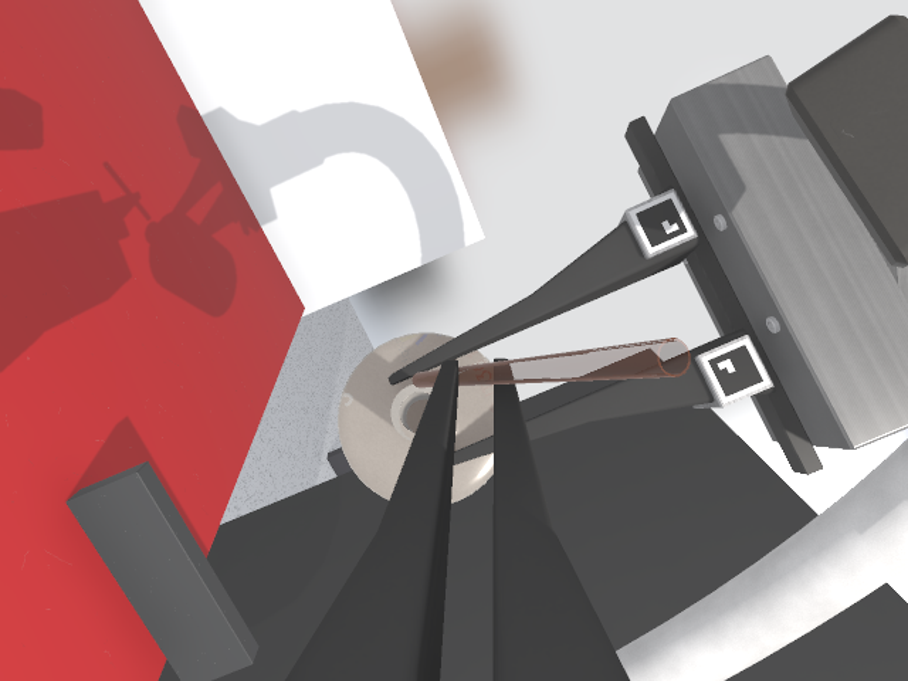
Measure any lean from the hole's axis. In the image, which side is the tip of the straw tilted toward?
Left
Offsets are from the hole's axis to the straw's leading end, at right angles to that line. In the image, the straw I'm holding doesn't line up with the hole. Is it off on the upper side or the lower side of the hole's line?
upper
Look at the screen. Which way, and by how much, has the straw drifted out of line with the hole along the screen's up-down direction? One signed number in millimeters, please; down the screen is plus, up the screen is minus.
-8.9 mm
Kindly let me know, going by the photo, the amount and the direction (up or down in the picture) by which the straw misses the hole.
Up, 8.9 mm
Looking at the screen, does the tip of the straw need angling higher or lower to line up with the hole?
Lower
